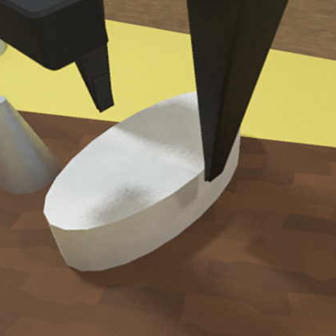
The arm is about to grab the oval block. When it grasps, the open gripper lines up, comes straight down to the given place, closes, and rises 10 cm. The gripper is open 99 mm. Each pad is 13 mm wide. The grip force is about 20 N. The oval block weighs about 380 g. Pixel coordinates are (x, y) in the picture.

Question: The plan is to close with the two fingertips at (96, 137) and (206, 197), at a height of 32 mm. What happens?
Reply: It's held firmly, and lifts cleanly.
